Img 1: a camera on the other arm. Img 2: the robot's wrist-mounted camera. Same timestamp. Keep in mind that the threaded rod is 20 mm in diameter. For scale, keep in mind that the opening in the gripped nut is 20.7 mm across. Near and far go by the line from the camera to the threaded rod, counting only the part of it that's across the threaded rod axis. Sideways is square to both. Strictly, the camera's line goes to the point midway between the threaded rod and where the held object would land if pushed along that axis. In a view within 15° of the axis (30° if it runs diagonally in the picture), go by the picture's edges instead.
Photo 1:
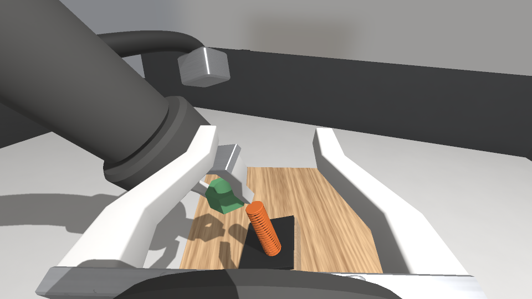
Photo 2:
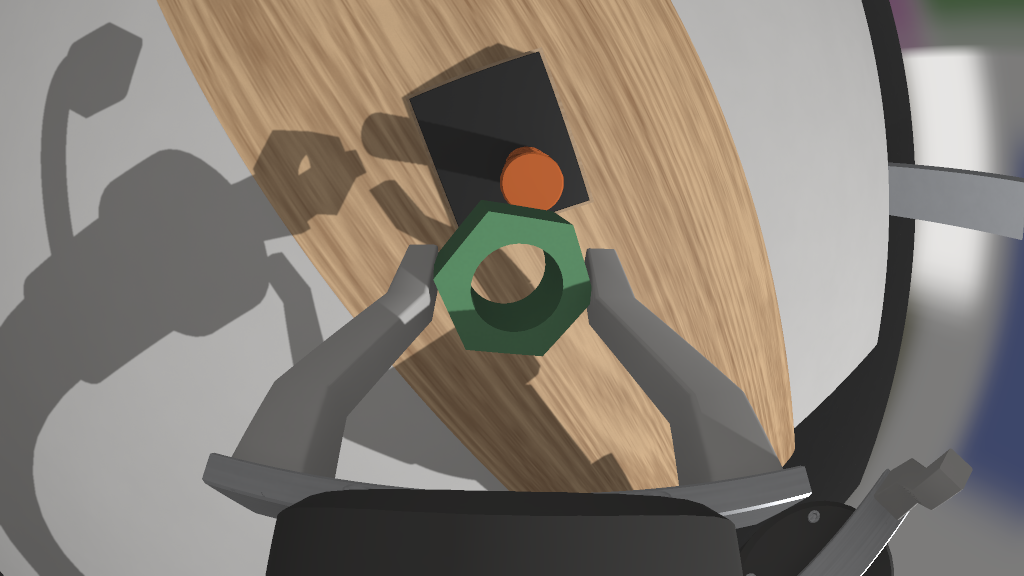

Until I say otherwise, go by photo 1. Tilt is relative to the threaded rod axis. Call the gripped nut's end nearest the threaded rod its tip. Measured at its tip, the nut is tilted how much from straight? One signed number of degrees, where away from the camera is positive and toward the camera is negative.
+7°
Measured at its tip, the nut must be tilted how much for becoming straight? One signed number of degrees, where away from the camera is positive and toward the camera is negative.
-7°
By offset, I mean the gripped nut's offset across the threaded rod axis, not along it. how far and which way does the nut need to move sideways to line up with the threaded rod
19 mm right
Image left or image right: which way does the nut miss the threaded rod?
Image left
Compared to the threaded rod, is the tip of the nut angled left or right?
Left.
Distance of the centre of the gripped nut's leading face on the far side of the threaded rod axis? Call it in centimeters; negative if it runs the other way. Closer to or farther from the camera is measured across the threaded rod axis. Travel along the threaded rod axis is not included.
-0.7
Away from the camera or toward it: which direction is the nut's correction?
Away from the camera.
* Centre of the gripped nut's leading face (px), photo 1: [229, 200]
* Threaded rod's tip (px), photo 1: [254, 206]
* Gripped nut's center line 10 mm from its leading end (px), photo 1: [226, 191]
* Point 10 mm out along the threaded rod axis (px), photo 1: [250, 199]
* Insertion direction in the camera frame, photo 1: [0.32, 0.86, 0.39]
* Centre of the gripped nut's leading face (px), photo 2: [506, 266]
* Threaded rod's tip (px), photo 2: [532, 183]
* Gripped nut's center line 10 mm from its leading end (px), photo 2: [512, 279]
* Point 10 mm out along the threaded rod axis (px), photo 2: [533, 187]
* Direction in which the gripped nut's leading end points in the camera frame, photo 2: [-0.16, -0.35, 0.92]
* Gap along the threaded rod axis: 2.5 cm
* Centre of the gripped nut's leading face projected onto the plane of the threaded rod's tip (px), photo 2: [507, 241]
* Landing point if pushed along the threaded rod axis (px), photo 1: [239, 219]
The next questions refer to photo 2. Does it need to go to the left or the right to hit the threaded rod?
right
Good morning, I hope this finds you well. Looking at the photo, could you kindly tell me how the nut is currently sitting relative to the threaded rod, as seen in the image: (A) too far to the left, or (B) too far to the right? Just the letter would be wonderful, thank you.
A
